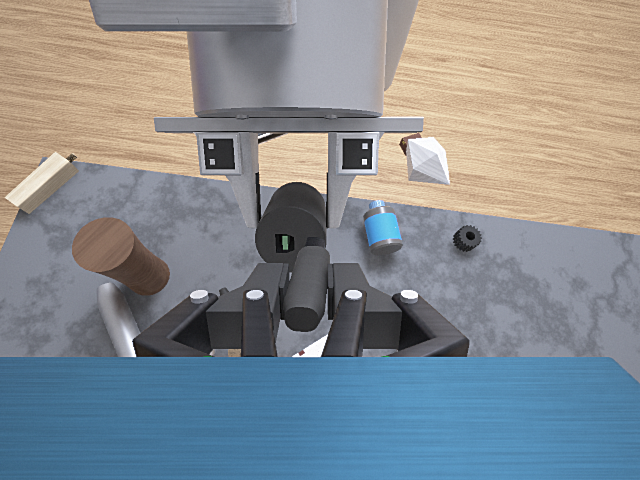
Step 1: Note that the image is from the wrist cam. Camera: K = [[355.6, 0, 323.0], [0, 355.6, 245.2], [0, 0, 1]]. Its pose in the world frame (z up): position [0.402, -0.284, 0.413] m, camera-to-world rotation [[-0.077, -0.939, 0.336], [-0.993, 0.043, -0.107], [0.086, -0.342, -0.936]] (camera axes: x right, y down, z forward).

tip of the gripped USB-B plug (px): [316, 245]
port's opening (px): [284, 243]
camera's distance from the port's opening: 15.4 cm
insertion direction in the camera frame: [0.00, -0.40, 0.92]
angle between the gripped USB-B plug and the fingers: 4°
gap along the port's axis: 5 mm
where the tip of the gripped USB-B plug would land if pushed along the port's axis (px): [316, 241]

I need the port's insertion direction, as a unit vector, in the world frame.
[0.68, -0.12, -0.72]

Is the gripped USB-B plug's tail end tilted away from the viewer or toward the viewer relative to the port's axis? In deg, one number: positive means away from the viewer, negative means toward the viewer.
1

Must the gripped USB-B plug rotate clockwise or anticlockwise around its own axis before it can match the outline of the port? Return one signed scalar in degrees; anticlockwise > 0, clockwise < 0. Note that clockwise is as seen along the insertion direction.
0

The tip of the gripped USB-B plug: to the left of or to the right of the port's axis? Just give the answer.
right

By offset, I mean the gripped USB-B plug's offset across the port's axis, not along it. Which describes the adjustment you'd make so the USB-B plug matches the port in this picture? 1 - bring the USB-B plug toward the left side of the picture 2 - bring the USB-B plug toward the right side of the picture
1

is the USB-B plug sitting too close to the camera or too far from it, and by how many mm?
too close to the camera, 3 mm

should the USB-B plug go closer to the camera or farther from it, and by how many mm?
farther from the camera, 3 mm
